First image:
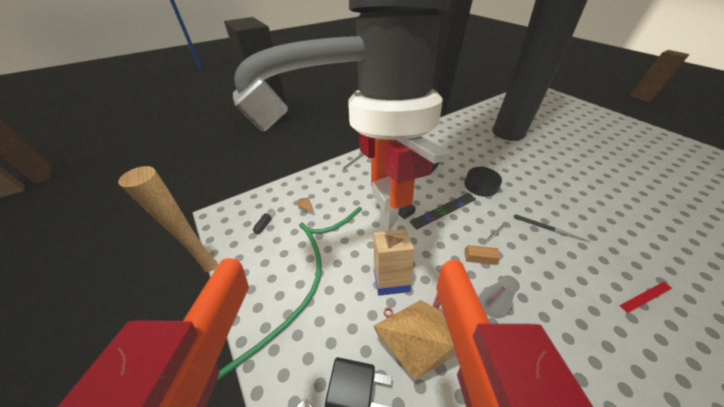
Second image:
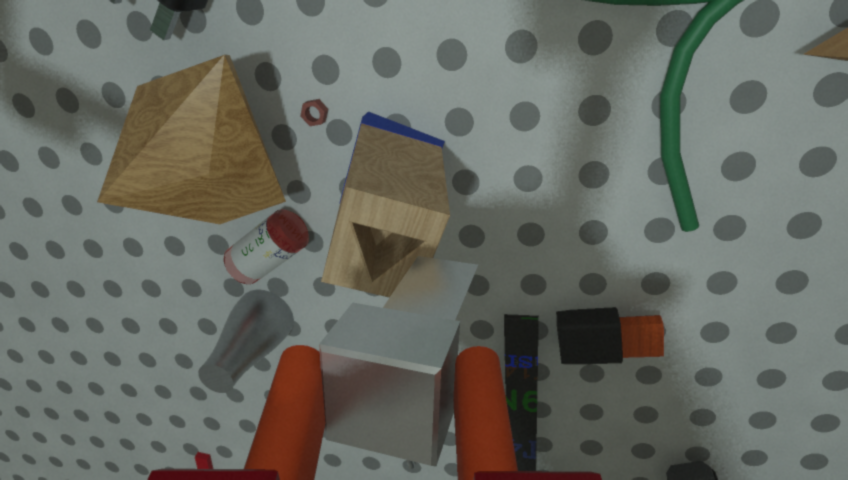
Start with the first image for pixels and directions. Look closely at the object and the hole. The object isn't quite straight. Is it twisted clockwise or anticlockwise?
anticlockwise

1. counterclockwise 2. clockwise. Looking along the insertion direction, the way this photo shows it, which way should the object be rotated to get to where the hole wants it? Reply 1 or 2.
2

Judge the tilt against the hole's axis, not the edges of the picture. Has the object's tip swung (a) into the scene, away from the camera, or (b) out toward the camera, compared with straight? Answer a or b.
a

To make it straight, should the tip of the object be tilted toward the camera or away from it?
The tip should be tilted 19° toward the camera.

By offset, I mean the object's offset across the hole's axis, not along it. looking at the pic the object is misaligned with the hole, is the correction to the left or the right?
to the right

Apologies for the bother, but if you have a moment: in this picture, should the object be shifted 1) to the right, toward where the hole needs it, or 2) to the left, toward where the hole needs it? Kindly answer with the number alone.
1

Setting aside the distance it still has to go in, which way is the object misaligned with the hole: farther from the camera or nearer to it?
Farther
